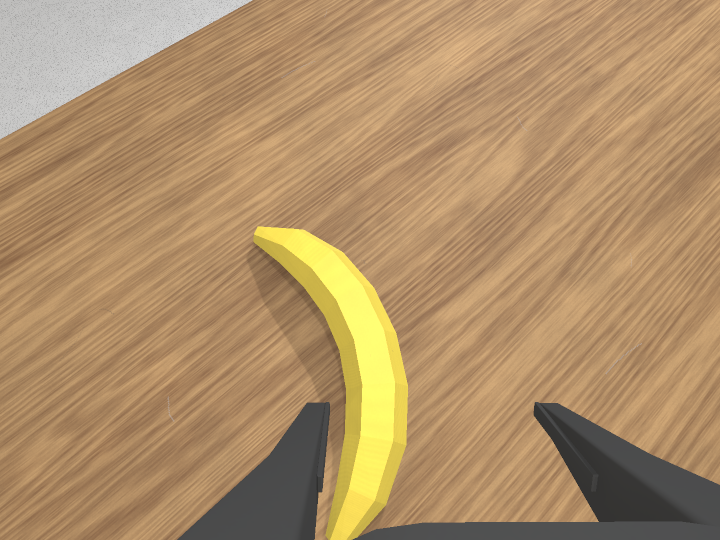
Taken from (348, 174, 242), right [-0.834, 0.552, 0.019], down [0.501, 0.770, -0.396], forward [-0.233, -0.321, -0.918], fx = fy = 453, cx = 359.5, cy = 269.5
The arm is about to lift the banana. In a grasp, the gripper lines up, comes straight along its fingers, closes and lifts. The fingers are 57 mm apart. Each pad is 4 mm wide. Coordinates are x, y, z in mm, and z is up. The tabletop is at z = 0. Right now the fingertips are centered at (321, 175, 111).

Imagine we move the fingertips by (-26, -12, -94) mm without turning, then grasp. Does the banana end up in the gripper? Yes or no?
No

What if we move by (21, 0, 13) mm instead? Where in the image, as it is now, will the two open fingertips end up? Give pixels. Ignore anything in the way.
(252, 452) and (488, 452)

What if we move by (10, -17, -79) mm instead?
(297, 409) and (425, 409)

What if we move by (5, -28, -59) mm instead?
(290, 372) and (427, 372)
